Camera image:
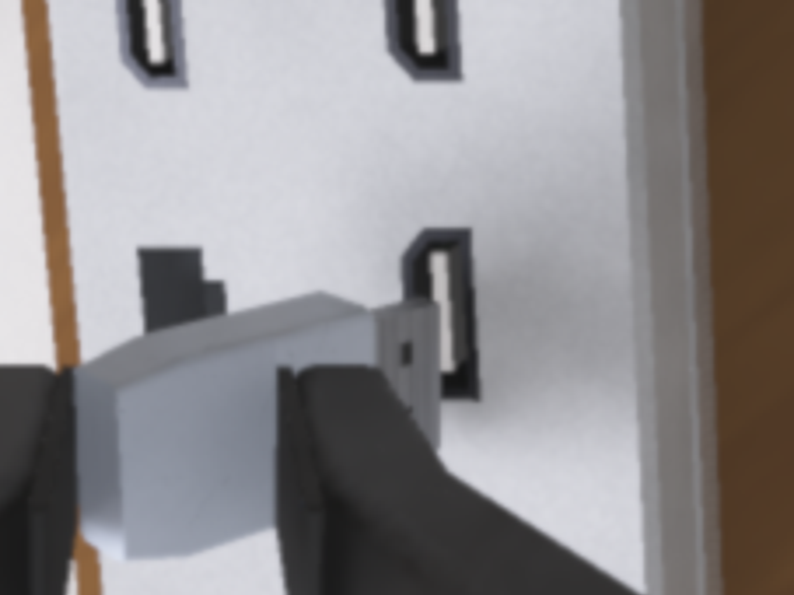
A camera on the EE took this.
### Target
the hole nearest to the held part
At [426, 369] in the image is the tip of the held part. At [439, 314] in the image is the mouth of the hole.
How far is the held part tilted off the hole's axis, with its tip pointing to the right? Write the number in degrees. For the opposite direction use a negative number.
31.2

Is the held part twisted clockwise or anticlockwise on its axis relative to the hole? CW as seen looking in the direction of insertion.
Clockwise

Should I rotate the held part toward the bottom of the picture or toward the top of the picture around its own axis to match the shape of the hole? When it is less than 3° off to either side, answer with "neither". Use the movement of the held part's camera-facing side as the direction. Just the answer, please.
Up

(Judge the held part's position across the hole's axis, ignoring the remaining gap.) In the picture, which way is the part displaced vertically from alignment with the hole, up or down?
Down

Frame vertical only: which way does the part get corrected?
Toward the top

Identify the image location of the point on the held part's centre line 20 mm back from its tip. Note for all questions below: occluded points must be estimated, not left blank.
[250, 420]

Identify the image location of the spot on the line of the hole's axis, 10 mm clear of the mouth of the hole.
[406, 342]

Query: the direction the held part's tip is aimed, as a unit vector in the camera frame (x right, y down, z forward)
[0.82, -0.17, 0.54]

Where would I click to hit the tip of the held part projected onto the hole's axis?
[429, 323]

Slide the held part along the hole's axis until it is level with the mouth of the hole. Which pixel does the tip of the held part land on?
[436, 360]
